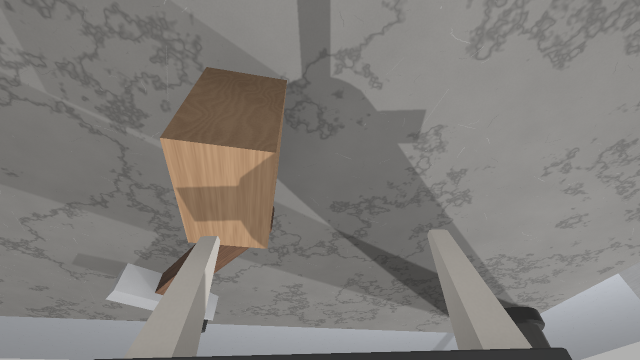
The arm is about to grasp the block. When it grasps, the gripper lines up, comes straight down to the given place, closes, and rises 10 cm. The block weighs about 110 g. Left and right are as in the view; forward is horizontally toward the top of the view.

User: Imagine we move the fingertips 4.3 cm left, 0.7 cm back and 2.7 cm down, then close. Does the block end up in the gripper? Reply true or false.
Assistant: true
